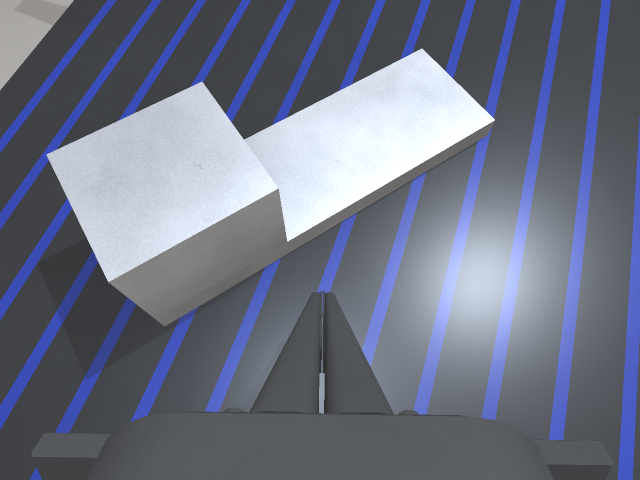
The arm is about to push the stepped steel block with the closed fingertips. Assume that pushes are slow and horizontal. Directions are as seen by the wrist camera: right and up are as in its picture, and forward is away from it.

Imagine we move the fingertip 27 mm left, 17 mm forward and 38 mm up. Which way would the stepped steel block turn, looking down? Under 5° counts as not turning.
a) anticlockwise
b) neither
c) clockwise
b

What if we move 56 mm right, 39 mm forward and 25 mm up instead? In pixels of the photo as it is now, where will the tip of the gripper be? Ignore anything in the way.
[452, 230]

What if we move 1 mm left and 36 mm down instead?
[318, 406]
